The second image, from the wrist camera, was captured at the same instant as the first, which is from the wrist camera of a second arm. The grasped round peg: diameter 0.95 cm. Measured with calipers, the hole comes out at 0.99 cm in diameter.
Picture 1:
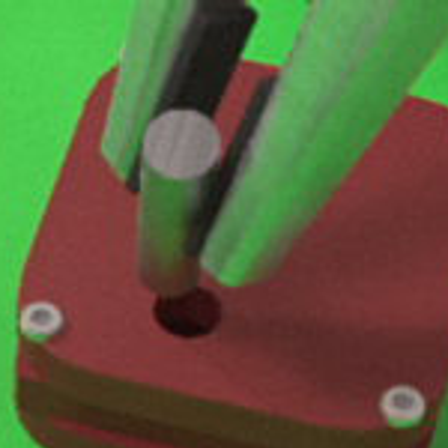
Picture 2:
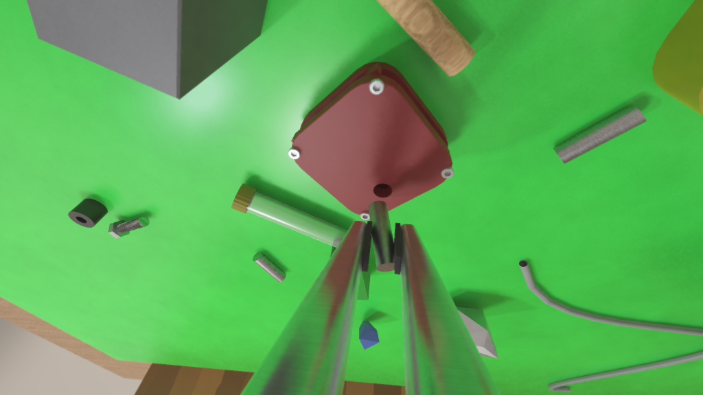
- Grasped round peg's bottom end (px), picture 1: [169, 265]
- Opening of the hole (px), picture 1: [187, 311]
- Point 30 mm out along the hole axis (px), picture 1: [209, 157]
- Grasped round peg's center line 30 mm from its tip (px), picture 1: [180, 156]
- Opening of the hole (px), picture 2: [382, 190]
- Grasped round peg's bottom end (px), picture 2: [377, 206]
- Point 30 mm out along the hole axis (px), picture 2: [379, 235]
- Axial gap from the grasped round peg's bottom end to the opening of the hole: 9.0 mm
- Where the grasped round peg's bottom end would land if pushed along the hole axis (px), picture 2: [378, 194]
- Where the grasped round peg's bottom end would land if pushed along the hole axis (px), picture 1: [163, 309]

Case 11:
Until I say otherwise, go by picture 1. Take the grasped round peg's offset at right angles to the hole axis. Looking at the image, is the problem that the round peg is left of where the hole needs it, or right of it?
It's left of it.

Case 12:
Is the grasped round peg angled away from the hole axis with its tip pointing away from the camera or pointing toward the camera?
Away

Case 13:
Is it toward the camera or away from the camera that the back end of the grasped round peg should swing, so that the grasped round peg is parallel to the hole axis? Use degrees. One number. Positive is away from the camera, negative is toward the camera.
+15

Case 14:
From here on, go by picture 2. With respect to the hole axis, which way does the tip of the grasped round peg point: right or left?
Left

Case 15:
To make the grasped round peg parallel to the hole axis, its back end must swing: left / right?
Left

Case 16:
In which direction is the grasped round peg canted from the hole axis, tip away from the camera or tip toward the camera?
Toward
